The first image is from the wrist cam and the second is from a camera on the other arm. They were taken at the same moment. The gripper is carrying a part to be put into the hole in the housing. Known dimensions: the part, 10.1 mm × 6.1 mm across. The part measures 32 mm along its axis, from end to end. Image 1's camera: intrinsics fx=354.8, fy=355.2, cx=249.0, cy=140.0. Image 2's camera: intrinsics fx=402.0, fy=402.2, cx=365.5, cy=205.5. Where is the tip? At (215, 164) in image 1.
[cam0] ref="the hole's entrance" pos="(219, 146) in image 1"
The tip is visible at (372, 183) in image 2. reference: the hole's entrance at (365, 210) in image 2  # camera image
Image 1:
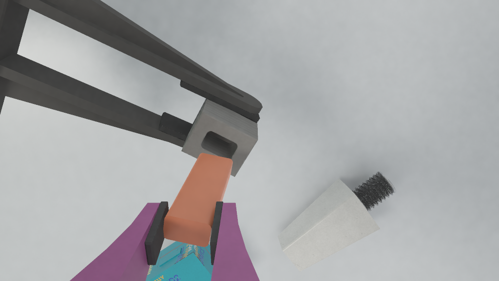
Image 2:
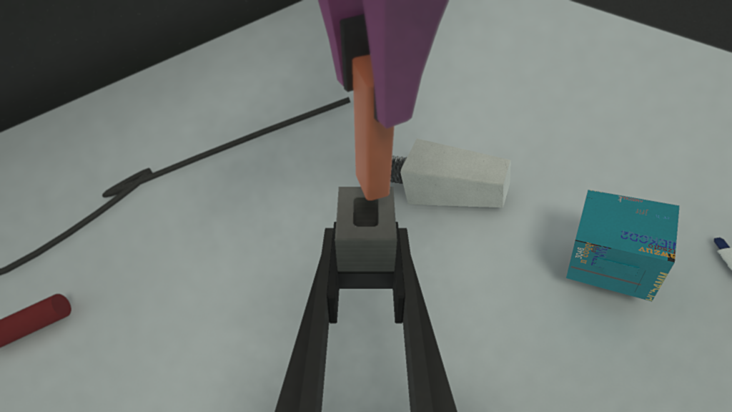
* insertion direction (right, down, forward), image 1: [0.01, -0.42, 0.91]
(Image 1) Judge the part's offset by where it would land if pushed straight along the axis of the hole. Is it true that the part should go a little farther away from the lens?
No
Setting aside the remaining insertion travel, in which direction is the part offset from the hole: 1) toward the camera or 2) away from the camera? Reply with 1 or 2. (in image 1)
2
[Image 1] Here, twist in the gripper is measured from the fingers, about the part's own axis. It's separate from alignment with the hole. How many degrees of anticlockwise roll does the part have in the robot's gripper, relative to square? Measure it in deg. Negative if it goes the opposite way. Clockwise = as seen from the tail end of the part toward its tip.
-11
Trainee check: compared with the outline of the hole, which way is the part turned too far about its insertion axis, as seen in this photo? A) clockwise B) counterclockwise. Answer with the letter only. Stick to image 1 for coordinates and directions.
B
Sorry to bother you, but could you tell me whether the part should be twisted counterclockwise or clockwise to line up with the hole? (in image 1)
Clockwise
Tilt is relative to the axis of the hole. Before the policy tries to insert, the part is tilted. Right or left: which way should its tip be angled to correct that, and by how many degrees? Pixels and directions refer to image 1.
Left, 6 degrees
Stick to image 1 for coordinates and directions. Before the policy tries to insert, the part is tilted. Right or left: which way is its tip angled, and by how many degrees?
Right, 6 degrees
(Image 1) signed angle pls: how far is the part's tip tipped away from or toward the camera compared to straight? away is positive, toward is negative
+2°
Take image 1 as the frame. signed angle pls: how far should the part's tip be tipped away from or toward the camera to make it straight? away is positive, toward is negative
-2°
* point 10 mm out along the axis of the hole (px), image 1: (216, 160)
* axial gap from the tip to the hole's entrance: 9.6 mm
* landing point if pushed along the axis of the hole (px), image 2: (371, 209)
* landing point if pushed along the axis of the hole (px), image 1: (217, 150)
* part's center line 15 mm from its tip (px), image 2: (373, 138)
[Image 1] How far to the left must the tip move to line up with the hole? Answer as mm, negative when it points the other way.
-0.1
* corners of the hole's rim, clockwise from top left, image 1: (208, 129), (239, 145), (229, 161), (199, 146)
